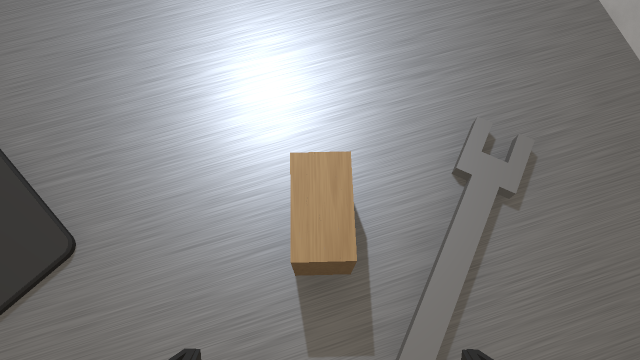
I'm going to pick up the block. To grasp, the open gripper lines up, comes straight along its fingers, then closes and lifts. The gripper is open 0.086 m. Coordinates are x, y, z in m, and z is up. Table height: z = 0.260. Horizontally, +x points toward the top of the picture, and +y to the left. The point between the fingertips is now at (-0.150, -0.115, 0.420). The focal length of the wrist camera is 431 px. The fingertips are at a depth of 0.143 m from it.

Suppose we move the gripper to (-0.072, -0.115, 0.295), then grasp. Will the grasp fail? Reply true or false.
false

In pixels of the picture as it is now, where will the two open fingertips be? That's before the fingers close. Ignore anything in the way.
(260, 223) and (390, 223)

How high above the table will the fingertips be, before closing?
0.035 m
